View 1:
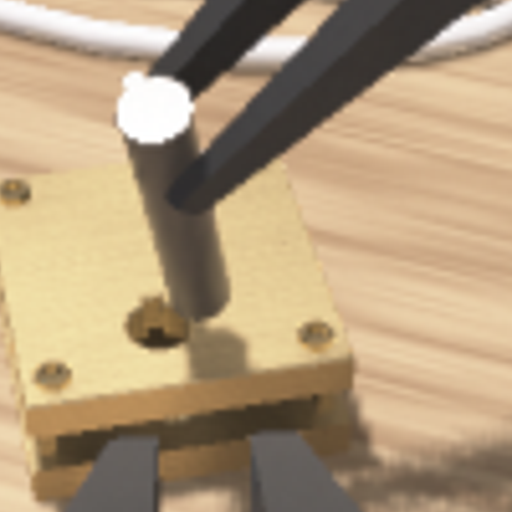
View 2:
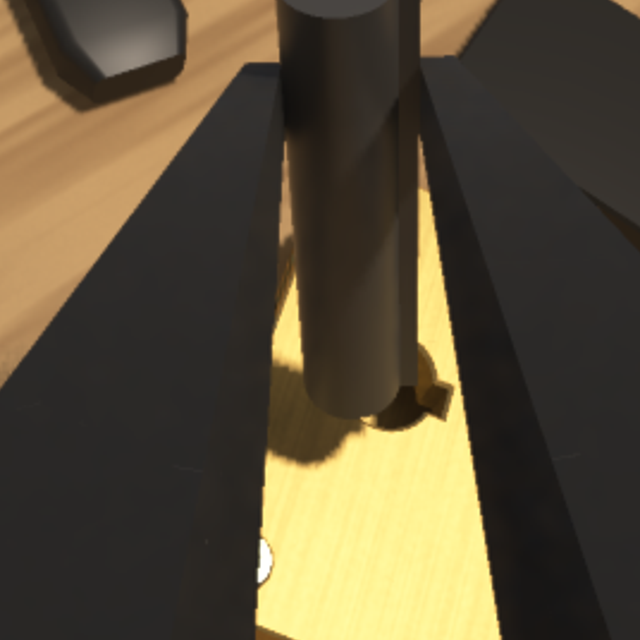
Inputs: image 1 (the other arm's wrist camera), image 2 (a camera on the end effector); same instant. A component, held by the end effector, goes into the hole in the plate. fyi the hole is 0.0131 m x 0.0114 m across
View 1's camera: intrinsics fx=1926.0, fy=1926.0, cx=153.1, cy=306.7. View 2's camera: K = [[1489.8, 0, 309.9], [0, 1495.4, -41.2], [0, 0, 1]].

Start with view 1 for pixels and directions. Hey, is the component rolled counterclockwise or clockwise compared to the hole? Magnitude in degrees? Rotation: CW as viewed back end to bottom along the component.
counterclockwise, 18 deg
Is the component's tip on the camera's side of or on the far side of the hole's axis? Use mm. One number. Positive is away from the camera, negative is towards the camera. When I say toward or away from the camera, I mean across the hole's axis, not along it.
-4.0
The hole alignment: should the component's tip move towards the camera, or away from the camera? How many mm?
away, 4.0 mm
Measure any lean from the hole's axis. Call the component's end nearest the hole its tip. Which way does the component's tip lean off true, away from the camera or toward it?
Away
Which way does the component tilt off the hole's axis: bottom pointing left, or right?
right
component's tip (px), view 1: [200, 293]
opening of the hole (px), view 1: [159, 325]
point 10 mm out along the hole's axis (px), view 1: [158, 282]
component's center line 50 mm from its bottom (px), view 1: [160, 135]
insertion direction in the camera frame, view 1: [0.02, 0.72, 0.69]
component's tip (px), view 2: [352, 376]
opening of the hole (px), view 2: [387, 378]
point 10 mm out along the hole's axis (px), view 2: [409, 348]
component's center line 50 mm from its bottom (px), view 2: [338, 36]
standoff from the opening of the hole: 11.1 mm
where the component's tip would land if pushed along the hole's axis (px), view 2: [330, 409]
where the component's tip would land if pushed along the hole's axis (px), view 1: [200, 340]
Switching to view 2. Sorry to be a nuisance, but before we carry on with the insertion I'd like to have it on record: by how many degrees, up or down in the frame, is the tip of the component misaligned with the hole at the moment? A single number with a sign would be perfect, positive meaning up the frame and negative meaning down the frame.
-15°
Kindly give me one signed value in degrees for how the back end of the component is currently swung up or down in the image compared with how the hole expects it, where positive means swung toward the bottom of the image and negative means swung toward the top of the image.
-15°
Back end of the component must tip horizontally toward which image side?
Right
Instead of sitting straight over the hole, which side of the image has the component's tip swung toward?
Right
